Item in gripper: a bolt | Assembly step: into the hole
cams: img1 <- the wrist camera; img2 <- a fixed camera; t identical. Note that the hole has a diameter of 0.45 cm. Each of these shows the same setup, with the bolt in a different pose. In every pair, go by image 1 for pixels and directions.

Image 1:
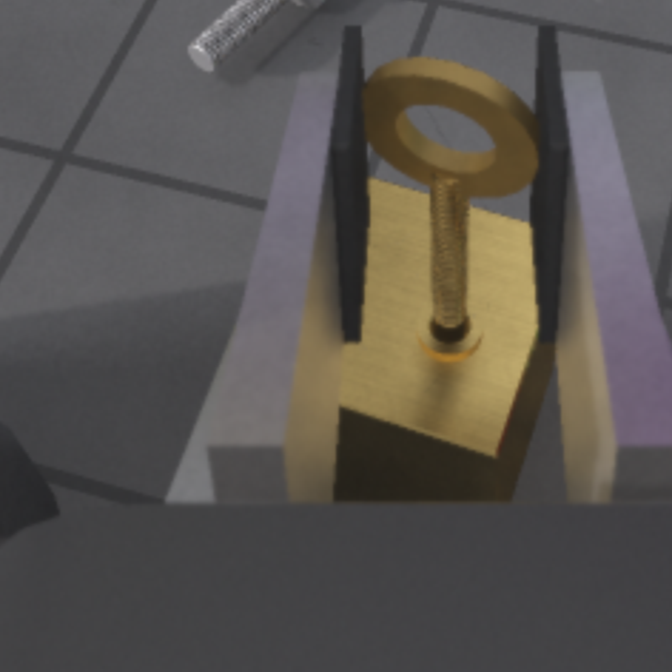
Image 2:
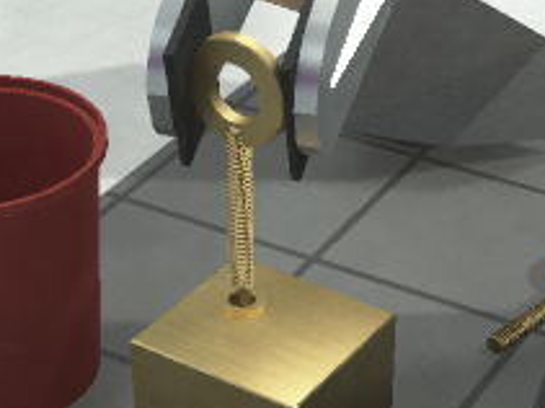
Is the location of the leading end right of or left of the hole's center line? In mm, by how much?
0.0 mm

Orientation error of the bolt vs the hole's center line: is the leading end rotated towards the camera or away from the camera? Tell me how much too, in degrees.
0°

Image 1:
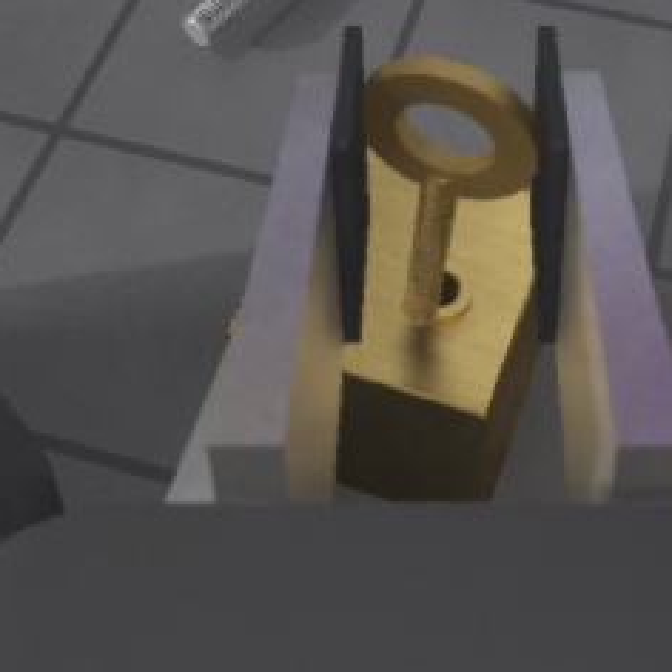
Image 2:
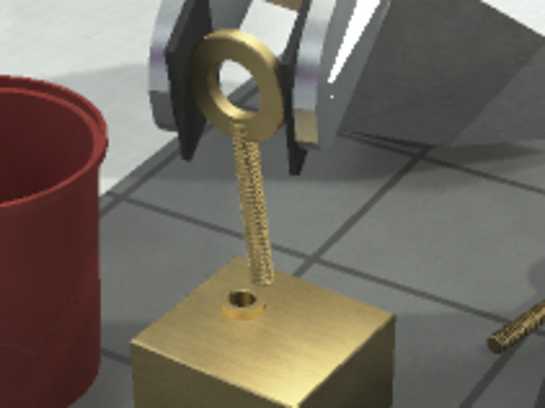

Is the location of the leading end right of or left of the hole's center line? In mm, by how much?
left, 2.4 mm

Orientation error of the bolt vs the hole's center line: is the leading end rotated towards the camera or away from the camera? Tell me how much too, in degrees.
0°

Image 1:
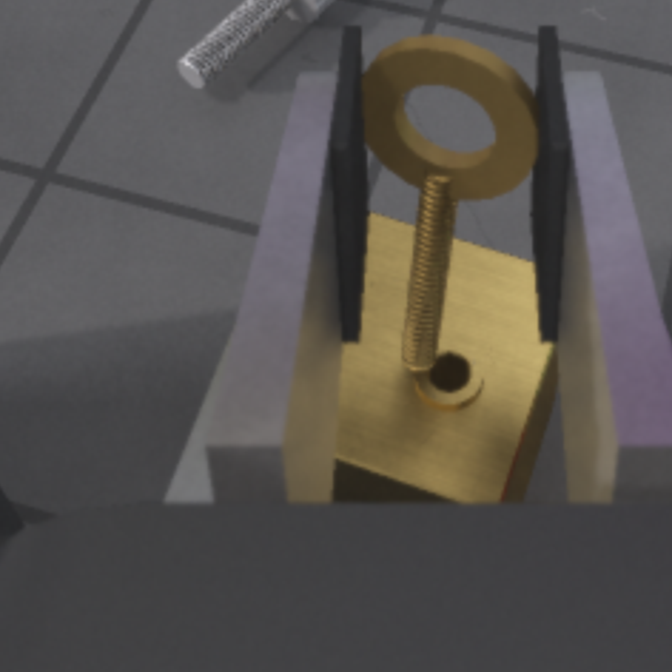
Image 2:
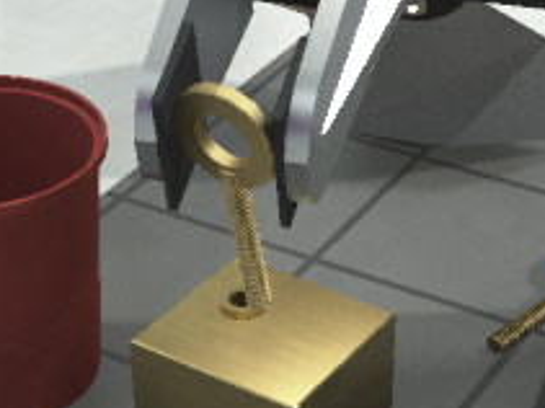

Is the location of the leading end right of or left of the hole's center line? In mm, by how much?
left, 3.4 mm

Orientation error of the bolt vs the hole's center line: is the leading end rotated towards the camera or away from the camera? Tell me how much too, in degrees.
towards, 12°

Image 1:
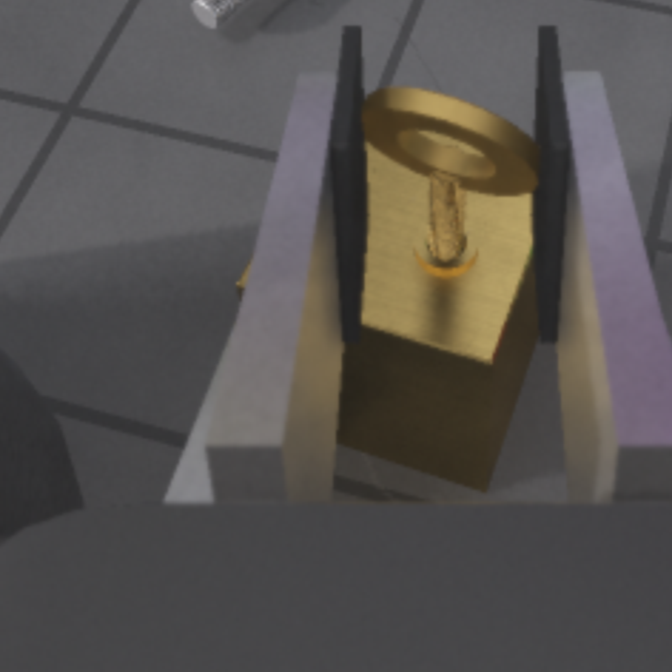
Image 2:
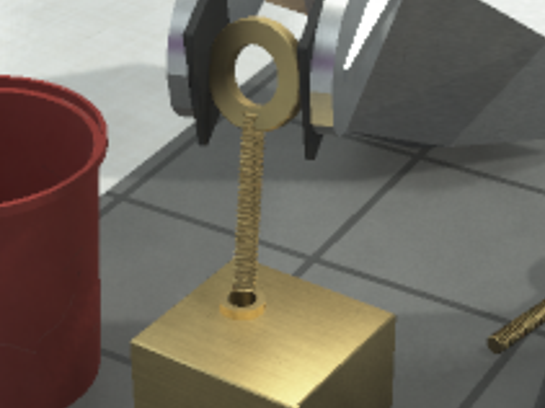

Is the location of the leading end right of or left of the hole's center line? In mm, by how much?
left, 0.1 mm

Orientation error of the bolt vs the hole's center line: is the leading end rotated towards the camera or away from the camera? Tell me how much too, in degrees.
away, 17°

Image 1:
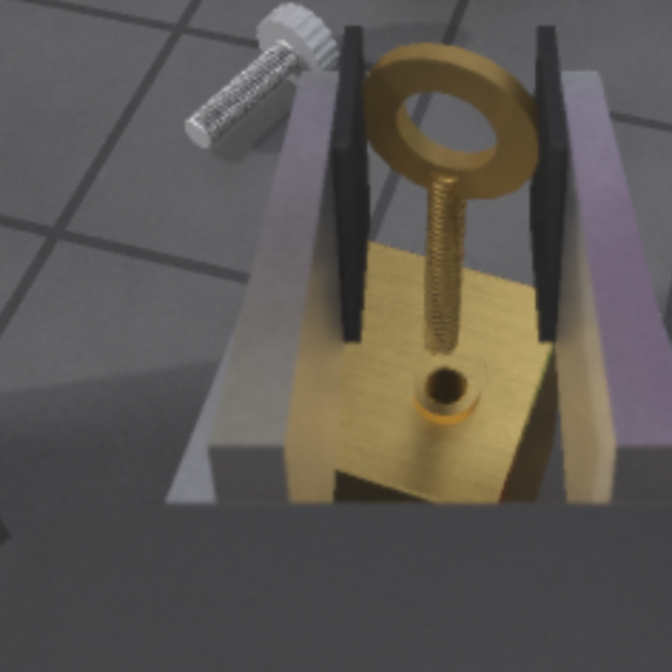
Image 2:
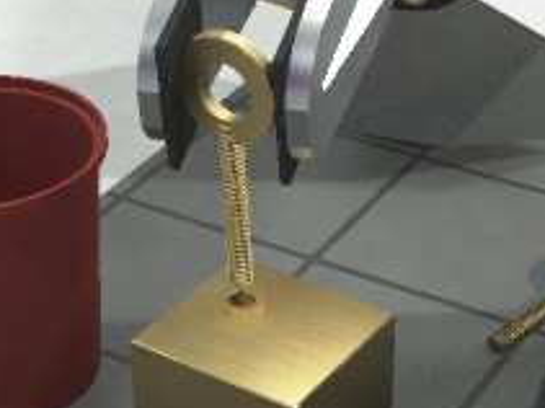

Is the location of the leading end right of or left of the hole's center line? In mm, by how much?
left, 0.6 mm

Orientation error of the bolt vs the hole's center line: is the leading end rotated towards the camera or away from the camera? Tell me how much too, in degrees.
towards, 2°
